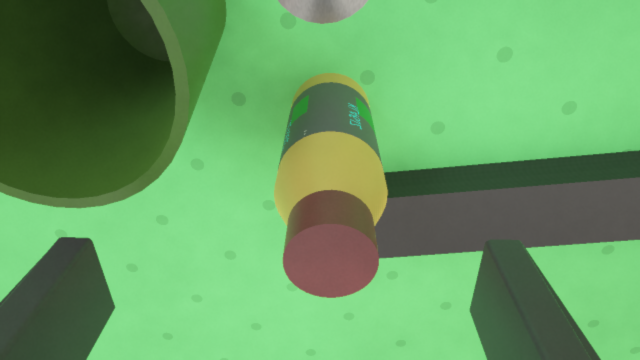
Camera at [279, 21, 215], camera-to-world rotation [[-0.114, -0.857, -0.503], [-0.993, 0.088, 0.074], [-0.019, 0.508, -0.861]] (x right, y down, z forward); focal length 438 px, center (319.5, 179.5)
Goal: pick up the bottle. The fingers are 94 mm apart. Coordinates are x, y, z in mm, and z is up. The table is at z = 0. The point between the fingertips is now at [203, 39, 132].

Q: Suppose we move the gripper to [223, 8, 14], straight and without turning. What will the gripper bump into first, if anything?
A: The cup

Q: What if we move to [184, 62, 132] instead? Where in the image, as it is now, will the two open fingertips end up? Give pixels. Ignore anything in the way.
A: [52, 330] and [387, 334]

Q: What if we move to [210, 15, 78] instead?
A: [231, 147] and [502, 148]

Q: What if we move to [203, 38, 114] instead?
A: [136, 232] and [463, 233]

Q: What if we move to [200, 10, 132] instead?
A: [219, 275] and [593, 278]
